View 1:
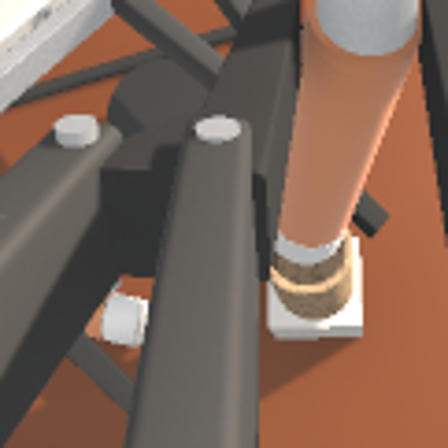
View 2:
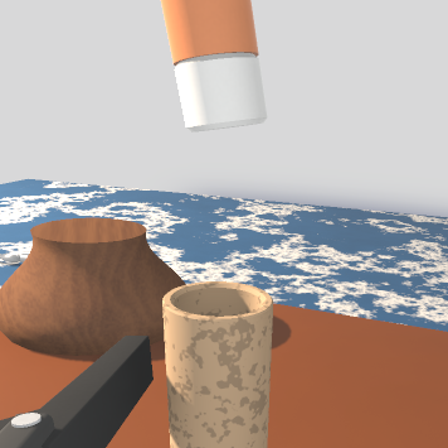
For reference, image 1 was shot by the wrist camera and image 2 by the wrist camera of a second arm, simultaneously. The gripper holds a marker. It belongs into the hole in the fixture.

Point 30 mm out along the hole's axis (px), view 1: x=298, y=223
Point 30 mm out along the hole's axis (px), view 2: x=218, y=173
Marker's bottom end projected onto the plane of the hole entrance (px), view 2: x=227, y=292

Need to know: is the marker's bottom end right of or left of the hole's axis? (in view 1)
Right
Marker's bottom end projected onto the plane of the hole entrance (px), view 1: x=313, y=262
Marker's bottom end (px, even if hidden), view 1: x=304, y=230
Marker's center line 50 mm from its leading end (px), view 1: x=329, y=143

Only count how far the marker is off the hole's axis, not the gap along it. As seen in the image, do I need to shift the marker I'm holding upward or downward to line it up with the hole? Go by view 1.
upward

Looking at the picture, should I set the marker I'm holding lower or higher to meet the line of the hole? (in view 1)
higher
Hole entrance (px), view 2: x=218, y=298
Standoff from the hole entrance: 39.6 mm
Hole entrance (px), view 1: x=305, y=248
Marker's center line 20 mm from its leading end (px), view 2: x=210, y=25

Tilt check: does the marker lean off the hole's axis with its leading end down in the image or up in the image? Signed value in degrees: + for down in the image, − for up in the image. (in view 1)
7

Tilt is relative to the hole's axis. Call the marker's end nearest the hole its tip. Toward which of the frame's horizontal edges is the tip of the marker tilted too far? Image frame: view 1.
Toward the bottom edge

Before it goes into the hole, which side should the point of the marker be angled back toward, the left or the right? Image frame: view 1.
It should be angled back toward the right.
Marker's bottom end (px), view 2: x=227, y=127
